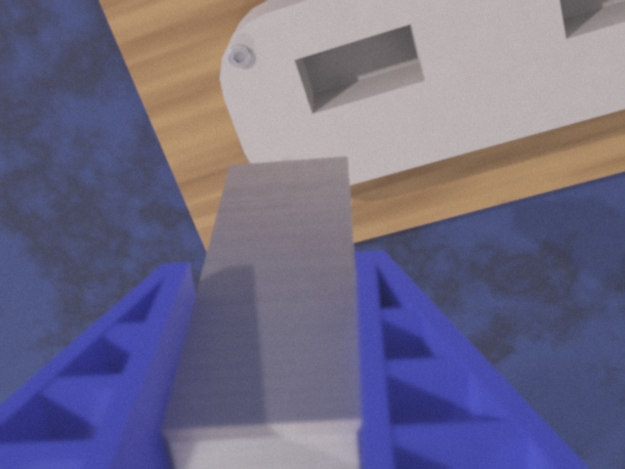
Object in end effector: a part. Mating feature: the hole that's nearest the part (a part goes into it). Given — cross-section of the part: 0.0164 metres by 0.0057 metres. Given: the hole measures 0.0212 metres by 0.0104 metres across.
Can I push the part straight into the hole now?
No. Swing the part's back end 2.3° nearer to the camera, pivoting on its leading end. Twist it 12.6° anticlockwise, as seen from its back end. Shift the part 10 mm to the right and 6 mm nearer to the camera. Then guide it straight in.
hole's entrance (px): (360, 70)
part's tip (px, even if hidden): (290, 176)
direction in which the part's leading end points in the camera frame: [0.01, -0.49, 0.87]
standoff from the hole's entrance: 36 mm
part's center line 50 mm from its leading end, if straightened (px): (258, 413)
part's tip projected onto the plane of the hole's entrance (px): (301, 99)
